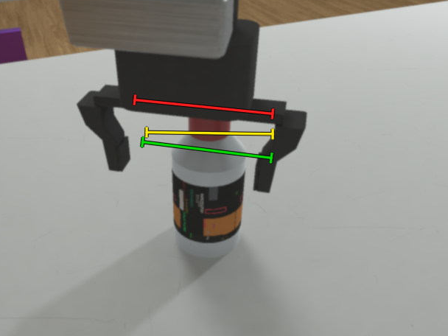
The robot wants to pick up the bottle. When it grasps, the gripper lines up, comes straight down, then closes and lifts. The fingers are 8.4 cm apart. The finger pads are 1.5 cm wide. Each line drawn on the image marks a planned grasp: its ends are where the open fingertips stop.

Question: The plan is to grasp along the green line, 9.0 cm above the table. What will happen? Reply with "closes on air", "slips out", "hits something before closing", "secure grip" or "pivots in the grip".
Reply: slips out
